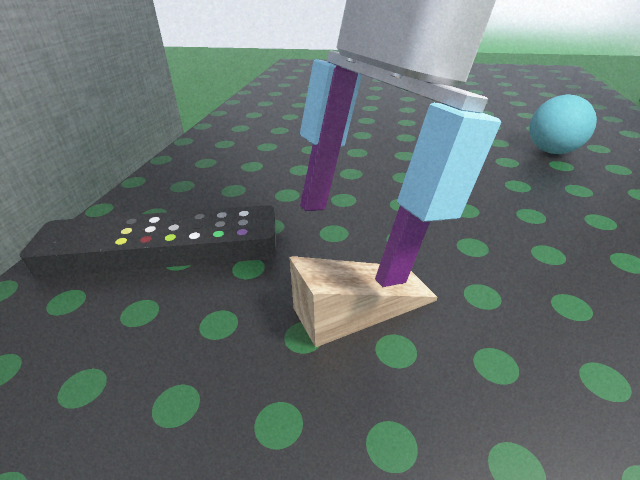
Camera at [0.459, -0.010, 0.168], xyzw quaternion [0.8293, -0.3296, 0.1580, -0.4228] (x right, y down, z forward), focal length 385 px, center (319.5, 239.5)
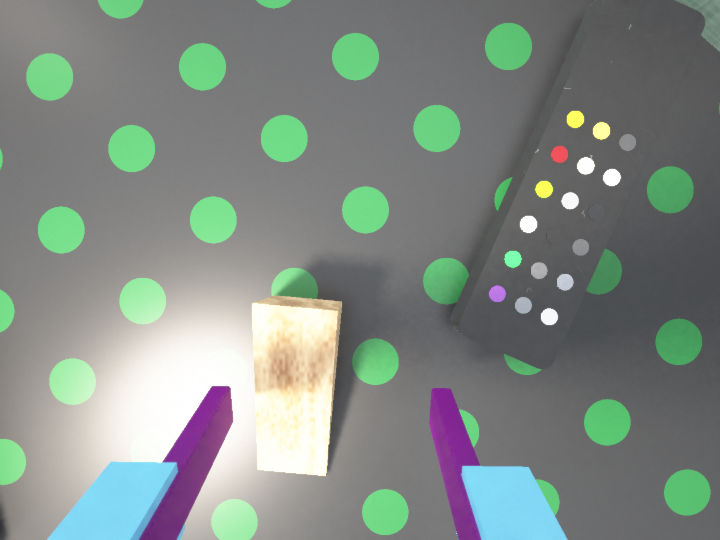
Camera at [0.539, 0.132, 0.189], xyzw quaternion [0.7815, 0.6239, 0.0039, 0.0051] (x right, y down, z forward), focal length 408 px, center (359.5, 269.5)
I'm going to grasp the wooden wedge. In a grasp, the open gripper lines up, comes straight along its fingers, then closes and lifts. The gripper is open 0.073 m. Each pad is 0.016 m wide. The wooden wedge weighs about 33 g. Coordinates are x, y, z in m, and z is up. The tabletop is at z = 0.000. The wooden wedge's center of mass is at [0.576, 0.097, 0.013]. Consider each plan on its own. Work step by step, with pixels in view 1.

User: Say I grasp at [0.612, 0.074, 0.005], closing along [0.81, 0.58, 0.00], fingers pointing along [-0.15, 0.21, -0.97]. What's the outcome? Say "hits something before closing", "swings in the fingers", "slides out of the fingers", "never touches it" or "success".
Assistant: Open fingertips: [416, 343] and [417, 257]
Their height above the table: 0.005 m
Way in: clear.
The fingers overlap it by 0.007 m from their tips.
They meet a corner or a slope.
That's too steep for friction to hold.
Answer: slides out of the fingers

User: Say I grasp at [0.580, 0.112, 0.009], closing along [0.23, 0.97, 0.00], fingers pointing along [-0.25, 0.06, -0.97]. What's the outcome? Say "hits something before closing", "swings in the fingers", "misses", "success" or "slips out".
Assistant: Open fingertips: [306, 251] and [369, 323]
Their height above the table: 0.009 m
Way in: clear.
The fingers overlap it by 0.019 m from their tips.
Width at the pads: 0.031 m
Once gripped, the pads press on it head-on.
Weight: about 33 g
Center of mass: [349, 294]
The pads can hold that.
Answer: success

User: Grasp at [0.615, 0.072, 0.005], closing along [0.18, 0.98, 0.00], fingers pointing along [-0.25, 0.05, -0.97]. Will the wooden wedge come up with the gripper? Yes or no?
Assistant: Open fingertips: [383, 261] and [472, 334]
Their height above the table: 0.005 m
Way in: clear.
The fingers overlap it by 0.004 m from their tips.
They meet a corner or a slope.
That's too steep for friction to hold.
Answer: No

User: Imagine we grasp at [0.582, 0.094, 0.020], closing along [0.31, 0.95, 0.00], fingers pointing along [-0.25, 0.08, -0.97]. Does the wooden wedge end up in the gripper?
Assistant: Open fingertips: [332, 248] and [397, 329]
Their height above the table: 0.020 m
Way in: clear.
The fingers overlap it by 0.005 m from their tips.
Width at the pads: 0.031 m
Once gripped, the pads press on it head-on.
Weight: about 33 g
Center of mass: [349, 294]
The pads can hold that.
Answer: Yes.

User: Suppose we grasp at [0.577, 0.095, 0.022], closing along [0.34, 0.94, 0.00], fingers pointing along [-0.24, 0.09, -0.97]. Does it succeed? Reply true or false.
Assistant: Open fingertips: [326, 247] and [387, 332]
Their height above the table: 0.022 m
Way in: clear.
The fingers overlap it by 0.005 m from their tips.
Width at the pads: 0.031 m
Once gripped, the pads press on it head-on.
Weight: about 33 g
Center of mass: [349, 294]
The pads can hold that.
Answer: true
